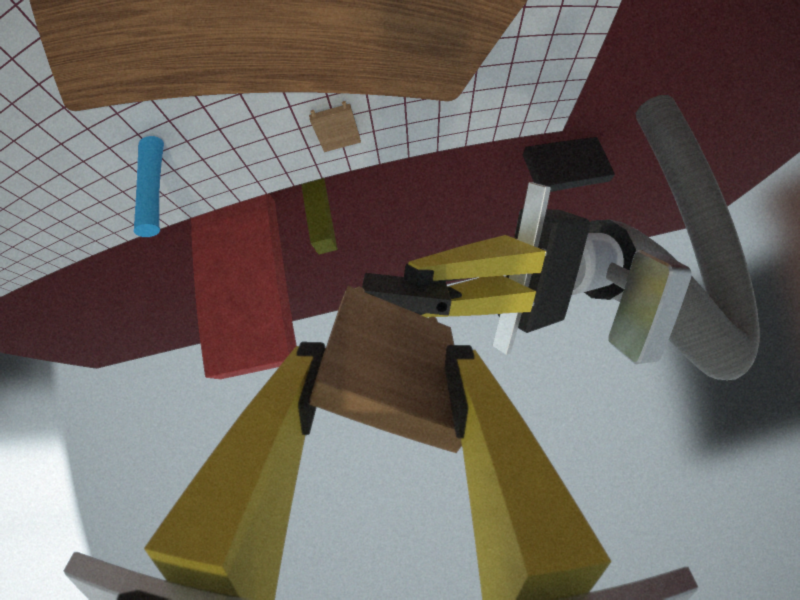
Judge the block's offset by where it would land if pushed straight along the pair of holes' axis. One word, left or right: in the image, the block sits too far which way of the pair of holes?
left

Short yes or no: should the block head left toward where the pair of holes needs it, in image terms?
No

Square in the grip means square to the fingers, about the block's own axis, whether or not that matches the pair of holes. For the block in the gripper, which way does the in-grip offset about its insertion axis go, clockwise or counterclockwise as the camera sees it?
clockwise

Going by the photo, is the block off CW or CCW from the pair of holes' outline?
It's off 17° CW.

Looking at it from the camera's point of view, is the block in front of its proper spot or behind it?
front

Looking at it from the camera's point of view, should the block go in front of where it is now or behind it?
behind

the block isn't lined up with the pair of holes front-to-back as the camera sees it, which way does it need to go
back, away from the camera
